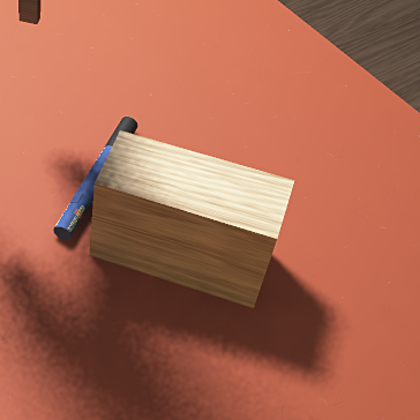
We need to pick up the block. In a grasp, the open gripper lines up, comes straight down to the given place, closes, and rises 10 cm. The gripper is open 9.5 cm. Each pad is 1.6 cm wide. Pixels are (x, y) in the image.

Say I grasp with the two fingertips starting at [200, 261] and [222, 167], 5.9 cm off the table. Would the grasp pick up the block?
Yes
